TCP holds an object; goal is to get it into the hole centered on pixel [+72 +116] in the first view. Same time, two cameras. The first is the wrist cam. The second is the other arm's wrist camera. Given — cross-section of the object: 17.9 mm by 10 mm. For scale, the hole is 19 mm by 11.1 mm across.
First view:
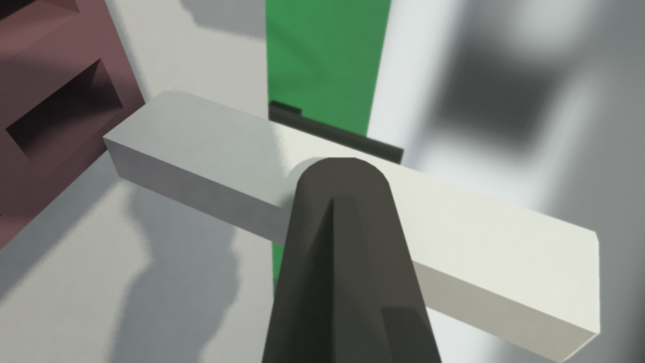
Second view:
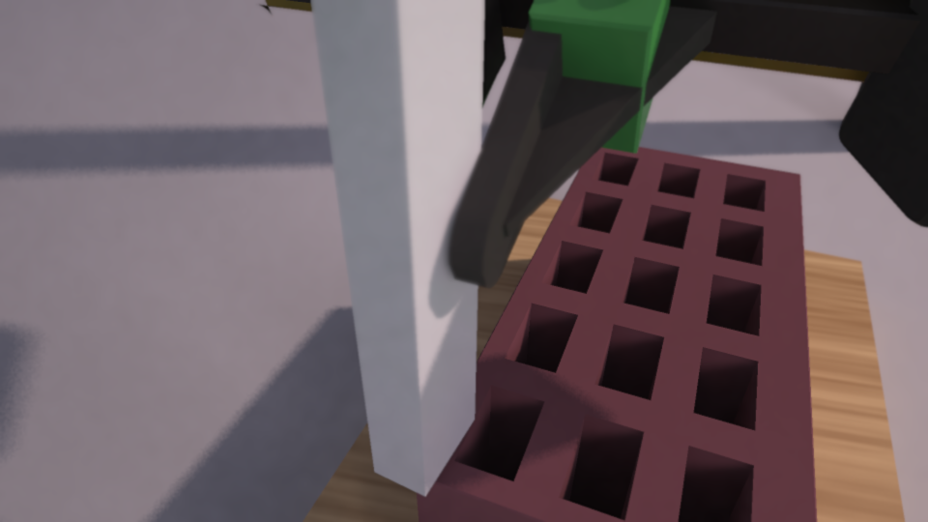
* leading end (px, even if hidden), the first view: (140, 128)
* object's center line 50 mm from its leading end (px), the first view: (378, 219)
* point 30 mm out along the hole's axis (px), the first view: (227, 176)
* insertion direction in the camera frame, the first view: [-0.91, -0.33, 0.24]
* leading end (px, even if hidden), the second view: (426, 447)
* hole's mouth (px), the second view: (501, 429)
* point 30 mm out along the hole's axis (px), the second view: (508, 308)
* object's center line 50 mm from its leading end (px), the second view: (415, 207)
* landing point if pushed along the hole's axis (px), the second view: (427, 453)
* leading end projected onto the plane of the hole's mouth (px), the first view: (133, 126)

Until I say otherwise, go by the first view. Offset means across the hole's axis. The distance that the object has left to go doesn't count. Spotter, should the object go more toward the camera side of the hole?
Yes

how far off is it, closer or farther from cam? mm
farther, 14 mm

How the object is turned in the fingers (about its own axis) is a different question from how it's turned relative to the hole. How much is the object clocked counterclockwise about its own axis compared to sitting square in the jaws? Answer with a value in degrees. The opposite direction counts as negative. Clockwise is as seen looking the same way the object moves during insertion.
-5

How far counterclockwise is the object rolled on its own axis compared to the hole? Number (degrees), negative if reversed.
-5

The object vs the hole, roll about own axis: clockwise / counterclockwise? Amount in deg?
clockwise, 5 degrees

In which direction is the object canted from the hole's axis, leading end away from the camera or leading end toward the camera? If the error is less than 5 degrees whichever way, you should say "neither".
neither

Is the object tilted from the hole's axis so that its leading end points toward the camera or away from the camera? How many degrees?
0 degrees

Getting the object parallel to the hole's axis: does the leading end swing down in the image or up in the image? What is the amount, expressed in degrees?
0 degrees

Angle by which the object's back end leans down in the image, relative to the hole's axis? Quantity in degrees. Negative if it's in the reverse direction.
0
